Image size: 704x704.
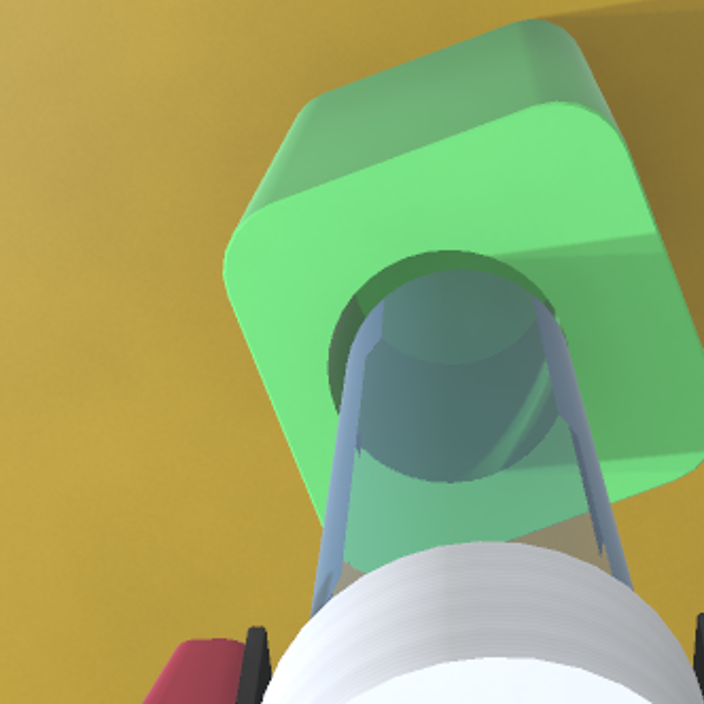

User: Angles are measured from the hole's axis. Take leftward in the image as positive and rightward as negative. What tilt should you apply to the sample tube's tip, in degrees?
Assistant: -2°

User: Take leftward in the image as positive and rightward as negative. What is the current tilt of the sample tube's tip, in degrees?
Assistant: 2°

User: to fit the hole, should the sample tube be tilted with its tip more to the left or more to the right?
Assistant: right

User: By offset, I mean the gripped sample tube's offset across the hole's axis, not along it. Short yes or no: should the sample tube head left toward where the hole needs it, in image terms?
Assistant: Yes
